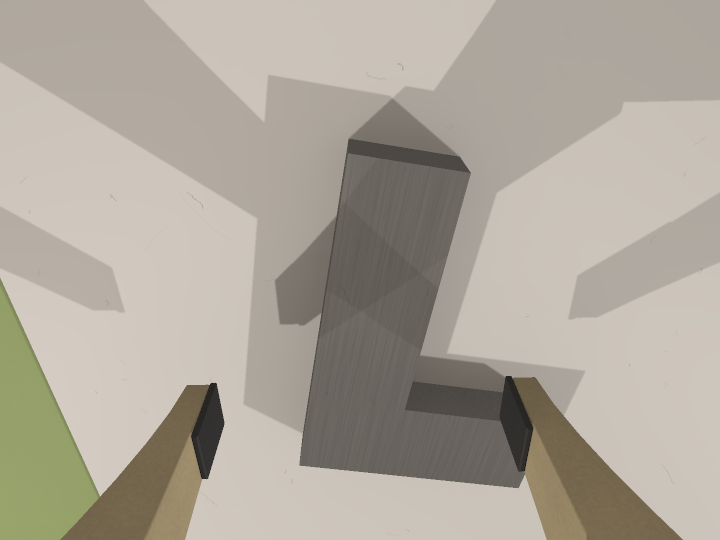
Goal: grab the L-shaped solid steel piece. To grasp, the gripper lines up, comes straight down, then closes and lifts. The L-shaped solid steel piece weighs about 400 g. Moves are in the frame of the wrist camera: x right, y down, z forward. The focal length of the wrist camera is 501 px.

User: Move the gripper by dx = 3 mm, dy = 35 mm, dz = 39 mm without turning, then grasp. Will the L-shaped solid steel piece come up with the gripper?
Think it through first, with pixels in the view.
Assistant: Open fingertips: [261, 476] and [477, 470]
Their height above the table: 3 mm
Way in: a finger hits the L-shaped solid steel piece at [487, 480].
Answer: No
